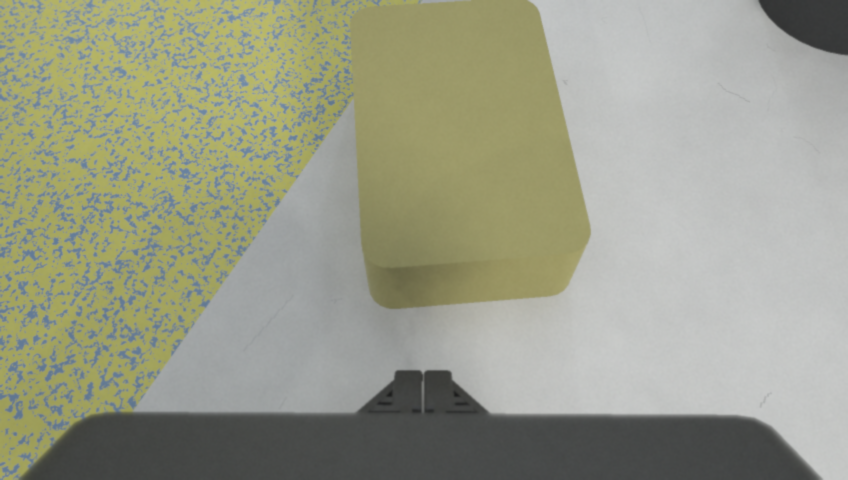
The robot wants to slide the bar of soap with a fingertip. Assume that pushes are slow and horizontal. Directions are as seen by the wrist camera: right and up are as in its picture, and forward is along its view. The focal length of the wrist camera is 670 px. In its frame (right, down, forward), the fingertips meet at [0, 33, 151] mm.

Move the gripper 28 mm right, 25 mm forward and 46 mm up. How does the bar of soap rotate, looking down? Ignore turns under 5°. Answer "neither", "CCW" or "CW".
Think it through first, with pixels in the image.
The push goes from [423, 386] to [528, 189].
In the image, it goes mostly up.
The center of mass is at [457, 145].
The push's line passes right of the center of mass.
Pushing up, right of the center of mass, turns it counterclockwise.
Answer: CCW
